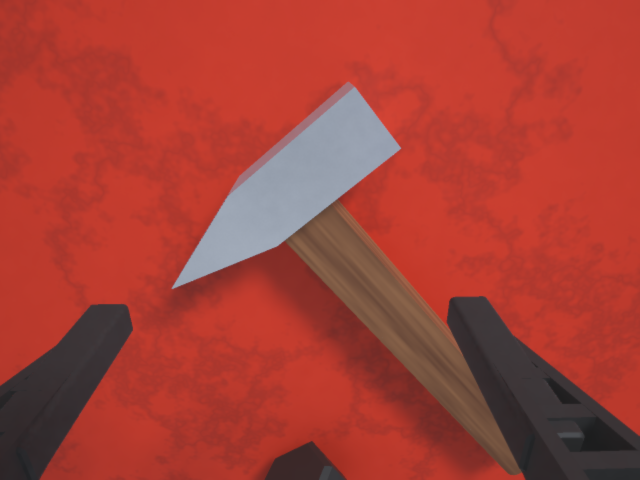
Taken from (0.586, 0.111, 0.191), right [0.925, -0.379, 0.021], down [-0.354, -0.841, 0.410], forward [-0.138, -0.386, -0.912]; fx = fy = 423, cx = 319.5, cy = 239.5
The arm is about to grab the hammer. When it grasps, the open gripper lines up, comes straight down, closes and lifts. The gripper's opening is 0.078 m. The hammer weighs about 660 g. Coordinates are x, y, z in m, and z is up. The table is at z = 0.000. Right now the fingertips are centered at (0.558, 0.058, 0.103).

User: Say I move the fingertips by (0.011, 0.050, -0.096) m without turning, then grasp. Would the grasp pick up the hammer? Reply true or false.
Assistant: false

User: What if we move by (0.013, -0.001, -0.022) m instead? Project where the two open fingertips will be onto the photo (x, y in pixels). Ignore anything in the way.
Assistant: (202, 260) and (469, 255)

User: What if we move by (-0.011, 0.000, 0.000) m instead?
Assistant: (94, 331) and (406, 324)
